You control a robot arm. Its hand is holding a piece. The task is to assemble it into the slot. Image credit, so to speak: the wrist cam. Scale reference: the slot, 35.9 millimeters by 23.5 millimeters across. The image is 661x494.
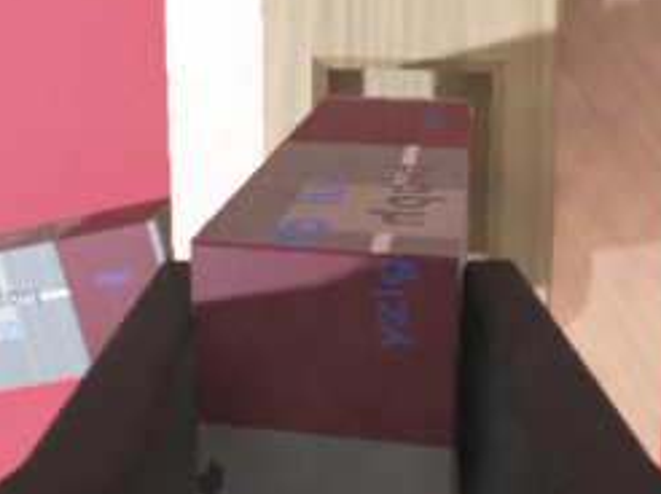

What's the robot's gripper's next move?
It's lined up and straight, so guide it straight in.
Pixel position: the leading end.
(396, 213)
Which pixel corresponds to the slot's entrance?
(405, 195)
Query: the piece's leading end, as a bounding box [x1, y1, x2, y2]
[326, 94, 471, 330]
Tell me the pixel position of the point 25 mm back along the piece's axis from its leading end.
(371, 293)
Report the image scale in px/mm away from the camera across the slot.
6.6
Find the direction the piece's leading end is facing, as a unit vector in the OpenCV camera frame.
[0.17, -0.15, 0.97]
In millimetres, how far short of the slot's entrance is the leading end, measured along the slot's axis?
10.3 mm
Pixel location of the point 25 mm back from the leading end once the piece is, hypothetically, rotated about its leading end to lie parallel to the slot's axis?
(370, 293)
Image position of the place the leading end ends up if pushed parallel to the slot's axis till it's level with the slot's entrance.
(404, 189)
